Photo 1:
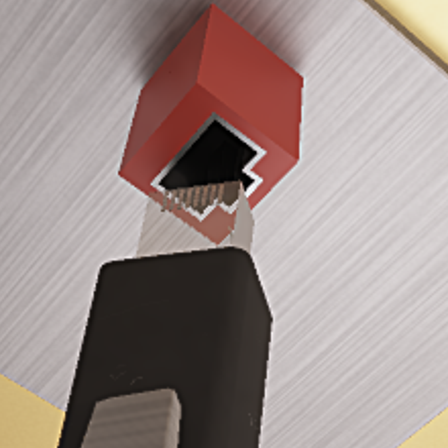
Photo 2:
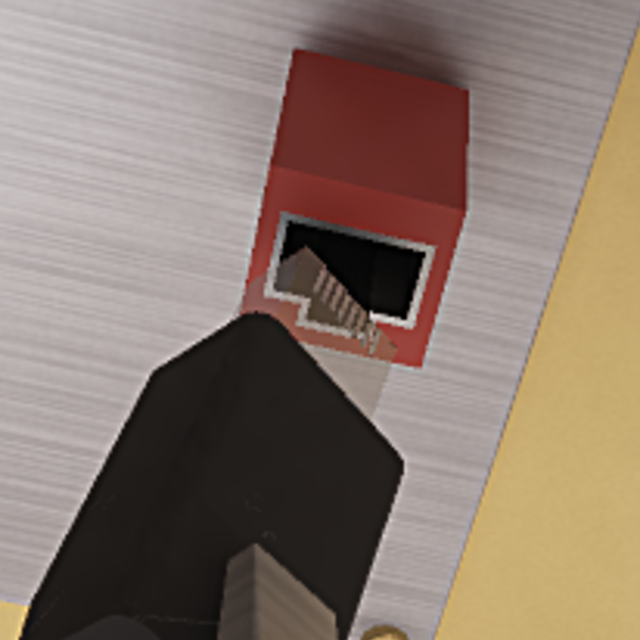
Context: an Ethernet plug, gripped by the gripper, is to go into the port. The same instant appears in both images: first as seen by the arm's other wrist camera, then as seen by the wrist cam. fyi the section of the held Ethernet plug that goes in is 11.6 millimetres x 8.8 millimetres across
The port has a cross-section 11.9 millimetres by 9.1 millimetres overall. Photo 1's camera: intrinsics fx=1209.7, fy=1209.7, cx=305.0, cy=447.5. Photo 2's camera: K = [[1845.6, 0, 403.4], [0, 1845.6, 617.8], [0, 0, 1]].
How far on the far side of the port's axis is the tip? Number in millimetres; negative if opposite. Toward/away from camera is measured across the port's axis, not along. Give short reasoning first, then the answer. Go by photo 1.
Photo 1: tip at (202, 206), port at (207, 168)
Photo 2: tip at (324, 314), port at (348, 271)
Let g be the gap along the axis, d the offset away from photo 1's camera, and s the offset to the right in photo 1
s ≈ 0.1 mm
In photo 1 it looks 4.6 mm out along the axis: 0.5 g + 0.86 d = 4.6
In photo 2 it looks -1.6 mm across the axis (right is positive): -0.92 d + 0.39 s = -1.6
Solving: g = 6.1 mm, d = 1.8 mm
Final answer: 1.8

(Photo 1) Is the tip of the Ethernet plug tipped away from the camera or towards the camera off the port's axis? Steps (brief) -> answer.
Tip at (202, 206)
20 mm back along its center line: (182, 324)
If it were straight, that would be at (187, 301)
The difference has a component of 24.9 px away from the camera
At about 7.16 px/mm, that's 24.9 / 7.16 = 3.5 mm
Its tail end leans asin(3.5 / 20) = 10° that way, so its tip points towards the camera
Final answer: Towards

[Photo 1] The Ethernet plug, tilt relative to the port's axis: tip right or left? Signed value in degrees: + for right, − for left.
0

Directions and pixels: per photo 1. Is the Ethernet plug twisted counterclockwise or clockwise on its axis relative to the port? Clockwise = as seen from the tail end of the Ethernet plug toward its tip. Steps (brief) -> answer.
Across its tip, its midline runs from (157, 211) to (248, 200)
Matched to the port, that would run from (175, 231) to (231, 178)
So it's rolled about 37° clockwise
Final answer: Clockwise
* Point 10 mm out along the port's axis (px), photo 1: (200, 210)
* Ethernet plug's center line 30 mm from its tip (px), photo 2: (225, 546)
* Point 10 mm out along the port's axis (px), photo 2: (341, 333)
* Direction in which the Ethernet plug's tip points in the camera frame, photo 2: [0.20, -0.67, 0.71]
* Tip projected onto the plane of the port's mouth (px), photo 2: (329, 277)
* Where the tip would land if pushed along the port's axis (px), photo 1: (206, 180)
